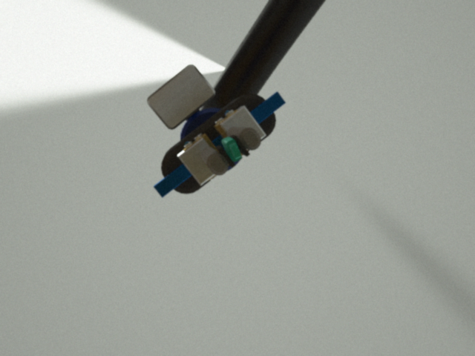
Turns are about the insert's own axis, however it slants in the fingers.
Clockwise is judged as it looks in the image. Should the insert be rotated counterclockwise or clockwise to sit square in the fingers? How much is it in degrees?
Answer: Counterclockwise, 14°
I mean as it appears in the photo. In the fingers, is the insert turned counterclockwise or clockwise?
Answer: Clockwise
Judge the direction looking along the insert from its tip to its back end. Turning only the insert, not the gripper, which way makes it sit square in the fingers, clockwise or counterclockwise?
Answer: Counterclockwise
